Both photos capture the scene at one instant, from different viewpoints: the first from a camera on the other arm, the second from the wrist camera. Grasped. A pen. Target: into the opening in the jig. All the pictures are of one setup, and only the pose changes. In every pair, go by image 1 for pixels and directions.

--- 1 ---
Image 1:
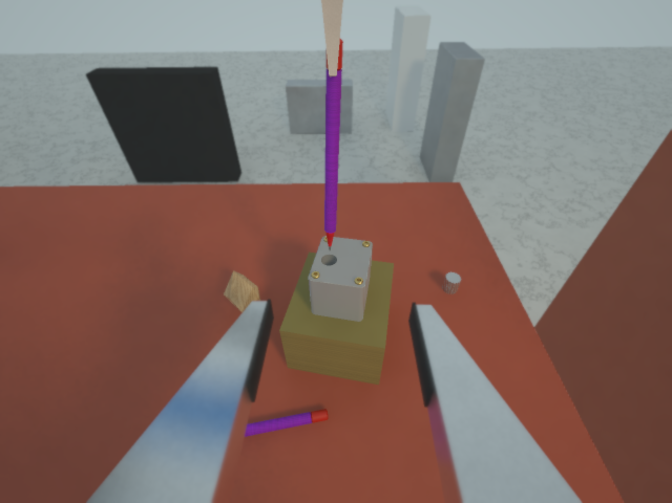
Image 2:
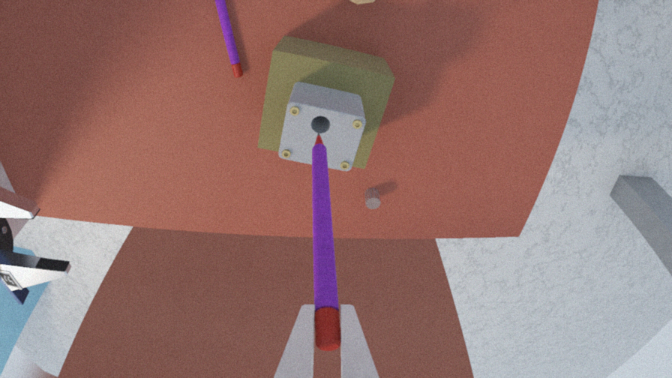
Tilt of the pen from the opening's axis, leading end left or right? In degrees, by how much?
Left, 2°

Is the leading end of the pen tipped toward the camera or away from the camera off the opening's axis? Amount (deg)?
Toward, 3°
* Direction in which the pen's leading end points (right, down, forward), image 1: [-0.03, 0.77, 0.64]

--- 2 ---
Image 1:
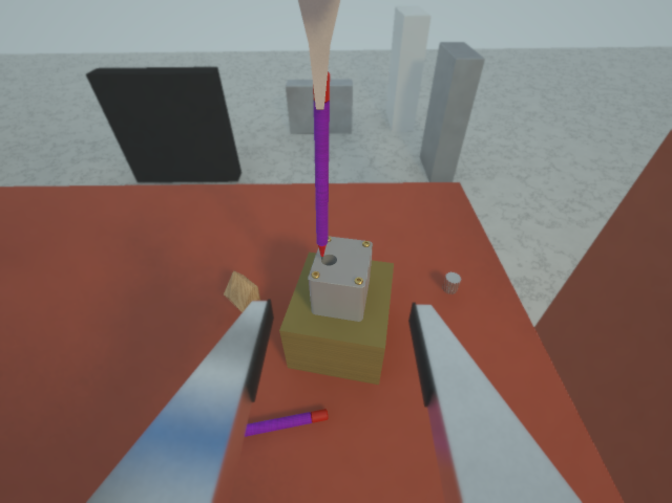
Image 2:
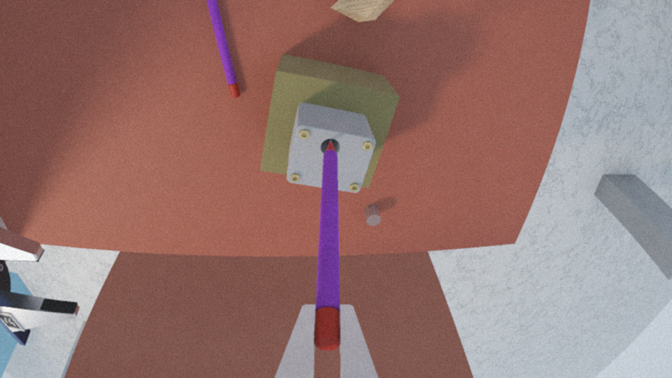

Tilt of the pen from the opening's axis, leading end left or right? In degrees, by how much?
Left, 2°

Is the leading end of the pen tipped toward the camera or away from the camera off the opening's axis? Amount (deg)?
Away, 4°
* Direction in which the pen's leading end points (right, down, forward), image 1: [-0.03, 0.68, 0.73]
